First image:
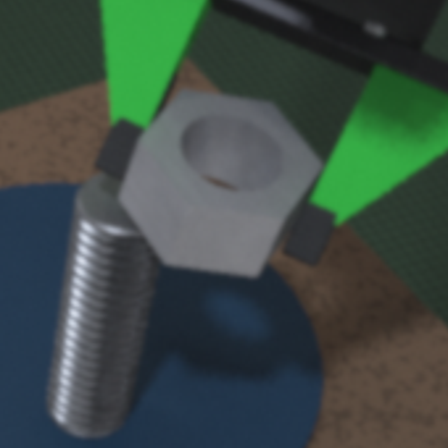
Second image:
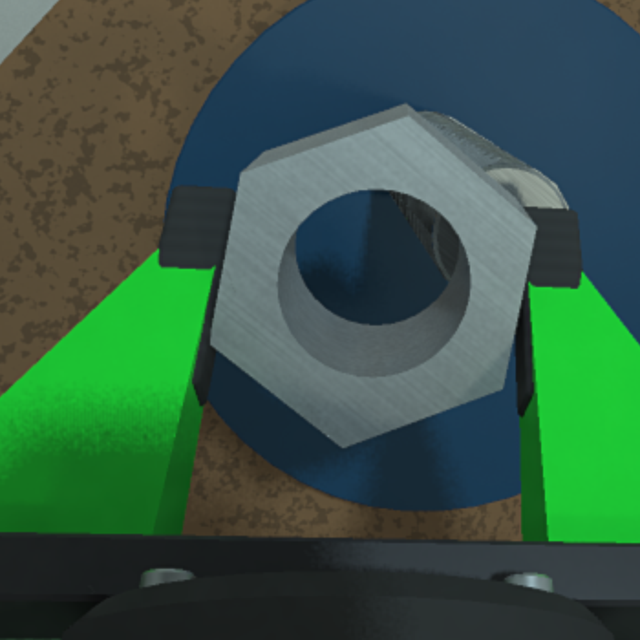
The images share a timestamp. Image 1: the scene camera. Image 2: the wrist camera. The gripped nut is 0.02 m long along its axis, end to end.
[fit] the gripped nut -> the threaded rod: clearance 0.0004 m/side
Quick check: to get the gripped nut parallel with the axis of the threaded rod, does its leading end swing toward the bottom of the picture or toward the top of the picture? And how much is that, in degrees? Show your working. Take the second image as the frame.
Leading end at (378, 245)
20 mm back along its center line: (375, 283)
If it were straight, that would be at (395, 285)
The difference has a component of 3.5 px toward the top of the picture
At about 7.5 px/mm, that's 3.5 / 7.5 = 0.5 mm
Its tail end leans asin(0.5 / 20) = 1° that way, so its leading end points toward the bottom of the picture
Answer: 1° up
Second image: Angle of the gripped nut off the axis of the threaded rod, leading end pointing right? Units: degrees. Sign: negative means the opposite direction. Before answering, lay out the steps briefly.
Leading end at (378, 245)
20 mm back along its center line: (375, 283)
If it were straight, that would be at (395, 285)
The difference has a component of 19.5 px left
At about 7.73 px/mm, that's 19.5 / 7.73 = 2.5 mm
Its tail end leans asin(2.5 / 20) = 7° that way, so its leading end points right
Answer: 7
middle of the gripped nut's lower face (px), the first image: (206, 212)
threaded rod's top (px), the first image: (123, 200)
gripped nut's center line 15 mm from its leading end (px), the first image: (225, 168)
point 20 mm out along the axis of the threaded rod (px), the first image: (135, 137)
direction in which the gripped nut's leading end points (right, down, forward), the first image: [-0.16, 0.56, 0.81]
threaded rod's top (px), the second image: (503, 234)
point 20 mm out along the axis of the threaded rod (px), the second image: (539, 269)
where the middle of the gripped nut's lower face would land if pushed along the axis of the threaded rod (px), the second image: (375, 239)
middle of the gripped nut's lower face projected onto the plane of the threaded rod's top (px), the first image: (204, 223)
